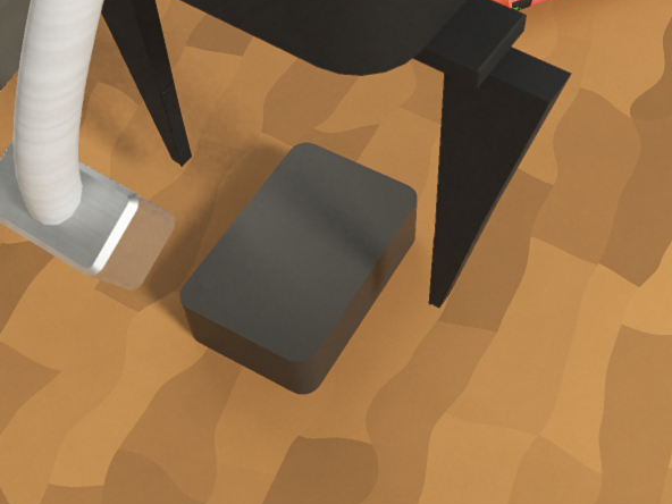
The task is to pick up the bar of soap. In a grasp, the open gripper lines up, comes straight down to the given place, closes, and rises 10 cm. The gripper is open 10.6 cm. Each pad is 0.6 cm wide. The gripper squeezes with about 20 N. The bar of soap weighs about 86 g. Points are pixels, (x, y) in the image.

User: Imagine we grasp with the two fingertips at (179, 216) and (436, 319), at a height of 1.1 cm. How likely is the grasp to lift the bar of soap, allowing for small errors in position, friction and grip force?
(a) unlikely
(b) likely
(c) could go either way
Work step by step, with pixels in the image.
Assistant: Way in: clear.
The fingers overlap it by 1.4 cm from their tips.
Width at the pads: 5.3 cm
Once gripped, the pads press on it about 5° from head-on.
Weight: about 86 g
Center of mass: (304, 262), 0.1 cm horizontally from the middle of where it's gripped
The pads can hold that.
Answer: b
